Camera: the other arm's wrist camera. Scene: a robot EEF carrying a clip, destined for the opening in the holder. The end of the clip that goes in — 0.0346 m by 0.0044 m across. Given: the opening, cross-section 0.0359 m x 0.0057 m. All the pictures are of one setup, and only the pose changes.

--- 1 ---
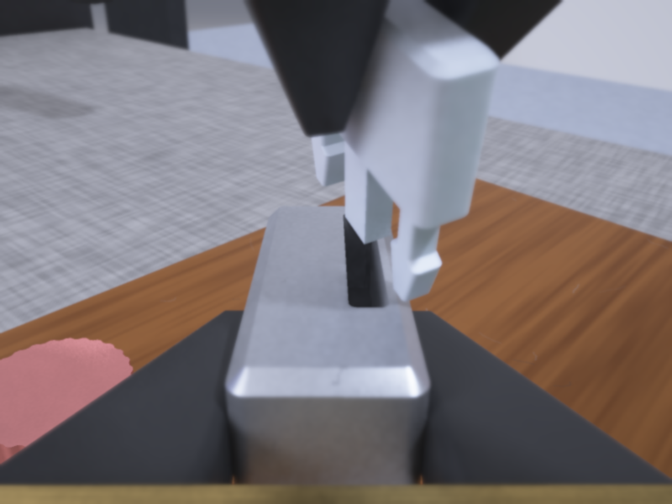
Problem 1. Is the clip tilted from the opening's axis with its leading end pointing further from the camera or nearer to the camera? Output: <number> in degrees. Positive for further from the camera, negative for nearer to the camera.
20.9
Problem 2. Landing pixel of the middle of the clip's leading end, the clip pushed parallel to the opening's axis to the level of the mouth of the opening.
(366, 260)

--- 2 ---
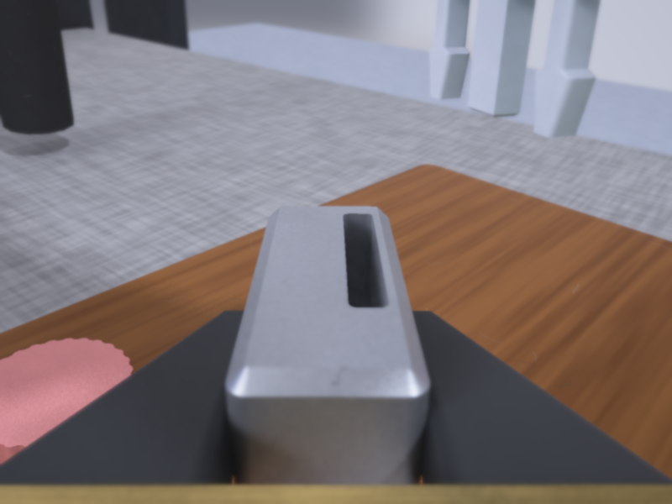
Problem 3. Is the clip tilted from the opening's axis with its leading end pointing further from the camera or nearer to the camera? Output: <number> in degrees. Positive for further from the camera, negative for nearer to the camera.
0.0
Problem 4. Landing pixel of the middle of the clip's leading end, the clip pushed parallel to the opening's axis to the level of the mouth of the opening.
(475, 253)

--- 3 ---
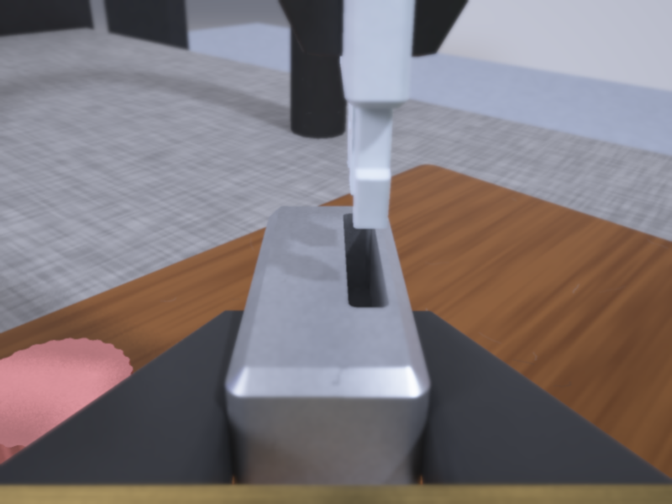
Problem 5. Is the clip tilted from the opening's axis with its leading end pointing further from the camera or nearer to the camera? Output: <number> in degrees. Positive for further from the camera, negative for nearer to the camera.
0.0
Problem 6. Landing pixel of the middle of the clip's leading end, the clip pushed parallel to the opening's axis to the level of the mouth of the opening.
(362, 252)

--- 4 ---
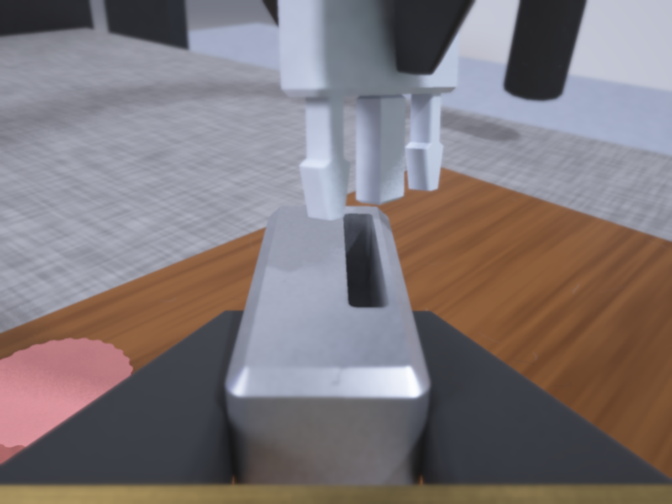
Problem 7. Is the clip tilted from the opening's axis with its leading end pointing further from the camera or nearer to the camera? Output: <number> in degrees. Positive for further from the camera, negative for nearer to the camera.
-8.8
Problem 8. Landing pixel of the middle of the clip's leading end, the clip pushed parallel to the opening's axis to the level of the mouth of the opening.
(378, 251)
